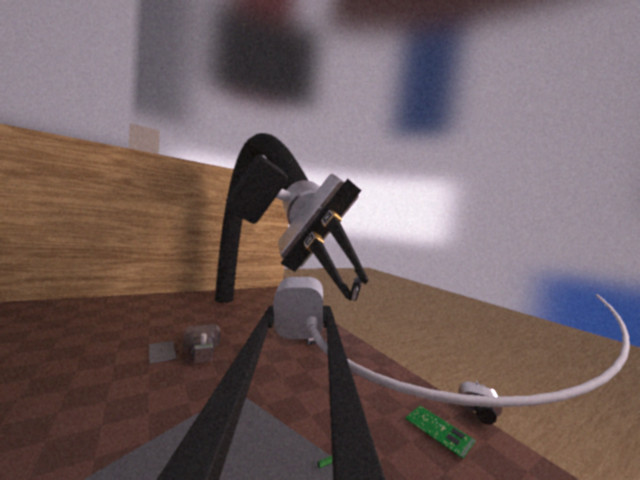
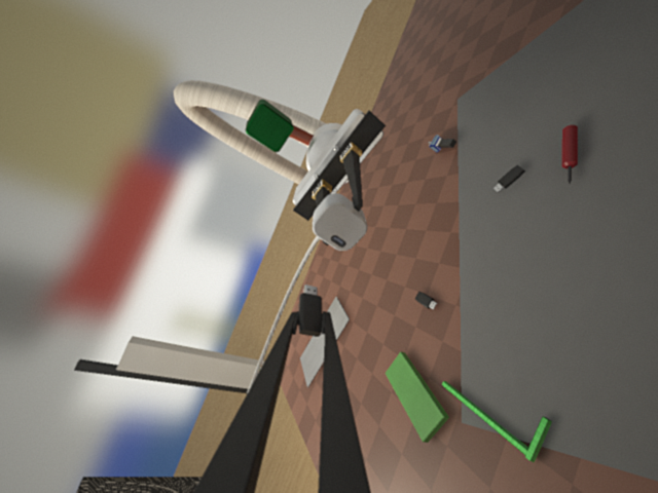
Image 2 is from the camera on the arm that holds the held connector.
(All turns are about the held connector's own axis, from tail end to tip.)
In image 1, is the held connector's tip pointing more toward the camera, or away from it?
toward

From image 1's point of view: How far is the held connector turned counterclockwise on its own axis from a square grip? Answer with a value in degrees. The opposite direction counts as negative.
+24

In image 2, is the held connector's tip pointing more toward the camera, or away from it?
away

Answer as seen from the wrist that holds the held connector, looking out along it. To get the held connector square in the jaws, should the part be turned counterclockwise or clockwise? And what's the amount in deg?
24 degrees counterclockwise

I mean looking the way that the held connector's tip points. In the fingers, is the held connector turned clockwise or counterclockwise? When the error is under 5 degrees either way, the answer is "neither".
clockwise
